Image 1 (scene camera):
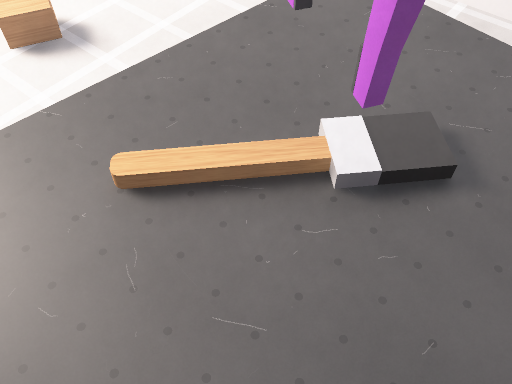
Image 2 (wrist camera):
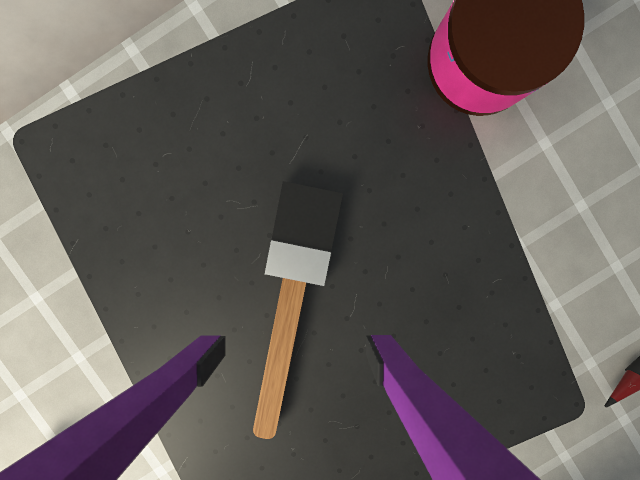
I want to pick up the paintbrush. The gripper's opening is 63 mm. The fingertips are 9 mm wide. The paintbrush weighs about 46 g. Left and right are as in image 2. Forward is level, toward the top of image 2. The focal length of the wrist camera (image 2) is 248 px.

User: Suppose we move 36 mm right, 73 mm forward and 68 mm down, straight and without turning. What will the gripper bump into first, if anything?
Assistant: Nothing

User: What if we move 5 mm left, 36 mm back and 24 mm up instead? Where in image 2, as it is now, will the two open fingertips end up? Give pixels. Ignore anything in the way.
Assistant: (190, 475) and (365, 474)
